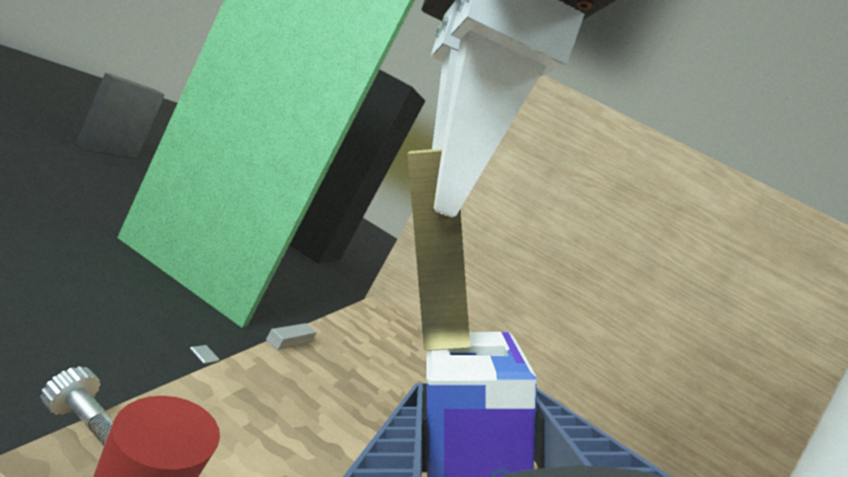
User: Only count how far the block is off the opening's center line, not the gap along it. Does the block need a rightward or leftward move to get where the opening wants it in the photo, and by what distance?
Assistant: Rightward, 11.2 mm

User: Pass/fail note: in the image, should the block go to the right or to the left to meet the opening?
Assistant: To the right

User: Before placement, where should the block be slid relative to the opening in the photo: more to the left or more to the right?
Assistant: It should be slid more to the right.

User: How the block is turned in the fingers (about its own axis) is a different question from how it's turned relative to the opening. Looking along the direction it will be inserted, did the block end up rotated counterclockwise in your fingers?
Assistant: No

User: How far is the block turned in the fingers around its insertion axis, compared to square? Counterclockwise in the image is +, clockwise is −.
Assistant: -15°

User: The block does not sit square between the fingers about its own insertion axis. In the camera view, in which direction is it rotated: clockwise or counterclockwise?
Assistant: Clockwise

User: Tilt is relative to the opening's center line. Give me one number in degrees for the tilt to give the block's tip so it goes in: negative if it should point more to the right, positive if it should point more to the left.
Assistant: +5°
